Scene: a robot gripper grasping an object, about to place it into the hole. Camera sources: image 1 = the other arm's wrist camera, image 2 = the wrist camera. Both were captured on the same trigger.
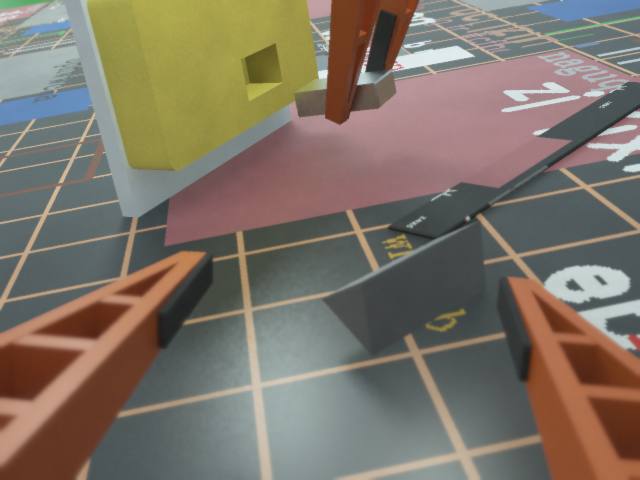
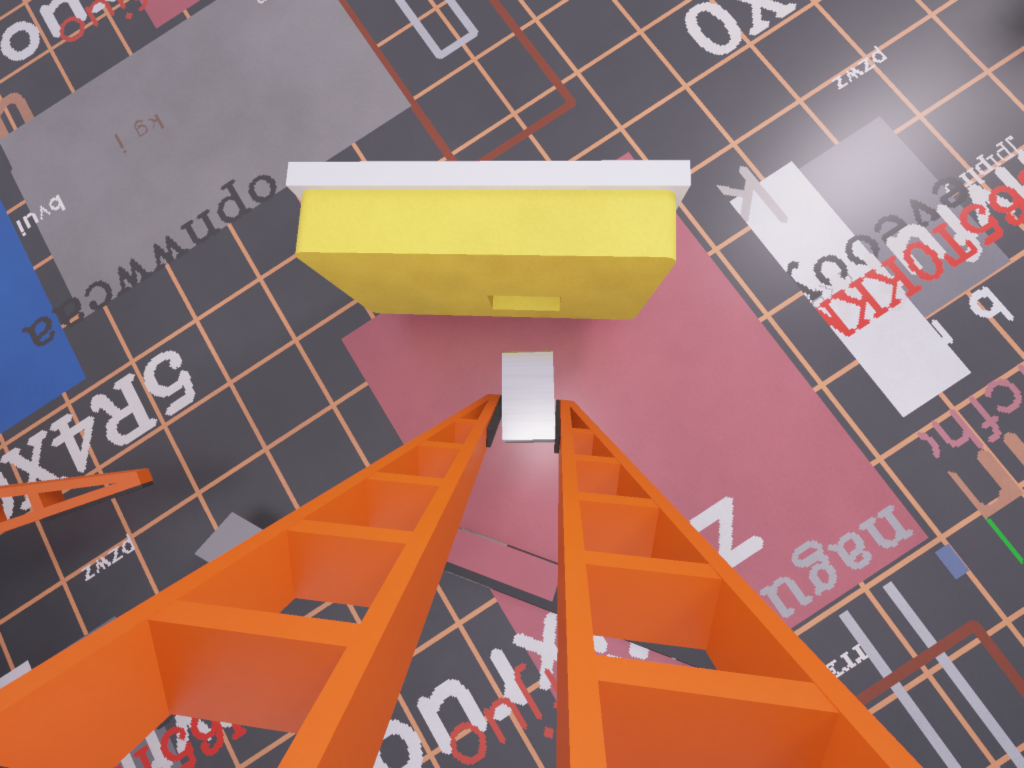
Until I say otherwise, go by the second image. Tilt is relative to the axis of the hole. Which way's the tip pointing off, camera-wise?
Away from the camera.
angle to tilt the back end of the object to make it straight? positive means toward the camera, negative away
-4.5°
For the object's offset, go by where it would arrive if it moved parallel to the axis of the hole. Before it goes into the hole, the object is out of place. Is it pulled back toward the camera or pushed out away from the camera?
Pushed out
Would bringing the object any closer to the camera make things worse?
No
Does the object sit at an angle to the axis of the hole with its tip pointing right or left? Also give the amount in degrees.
left, 3.4°
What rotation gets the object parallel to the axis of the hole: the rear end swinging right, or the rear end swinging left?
left
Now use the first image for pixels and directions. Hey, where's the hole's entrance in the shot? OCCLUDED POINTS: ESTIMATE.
(262, 71)
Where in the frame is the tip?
(305, 98)
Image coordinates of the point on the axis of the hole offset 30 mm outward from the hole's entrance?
(341, 68)
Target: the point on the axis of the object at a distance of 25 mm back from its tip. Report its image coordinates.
(374, 89)
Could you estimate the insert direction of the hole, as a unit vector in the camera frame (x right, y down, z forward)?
[-0.87, -0.07, 0.48]
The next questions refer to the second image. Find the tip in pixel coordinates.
(527, 354)
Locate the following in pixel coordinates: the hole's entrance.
(524, 303)
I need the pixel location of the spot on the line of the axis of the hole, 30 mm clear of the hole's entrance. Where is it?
(520, 397)
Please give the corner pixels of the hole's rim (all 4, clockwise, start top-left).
(487, 295), (560, 297), (559, 310), (492, 309)
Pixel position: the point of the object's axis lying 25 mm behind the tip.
(529, 428)
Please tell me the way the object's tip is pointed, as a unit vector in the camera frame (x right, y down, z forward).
[-0.01, -0.98, 0.20]
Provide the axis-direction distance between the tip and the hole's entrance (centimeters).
1.4 cm
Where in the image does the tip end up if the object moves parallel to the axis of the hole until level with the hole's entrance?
(529, 312)
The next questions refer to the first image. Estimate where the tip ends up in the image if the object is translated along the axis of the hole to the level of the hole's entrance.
(269, 98)
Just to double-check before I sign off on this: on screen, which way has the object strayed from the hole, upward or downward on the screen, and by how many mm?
Downward, 9 mm
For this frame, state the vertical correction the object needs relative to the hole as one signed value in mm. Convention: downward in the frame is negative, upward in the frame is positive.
+9 mm
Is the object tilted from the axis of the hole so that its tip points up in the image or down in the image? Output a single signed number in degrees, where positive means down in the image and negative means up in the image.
5.1
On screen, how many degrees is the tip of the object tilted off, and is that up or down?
5.1°, down
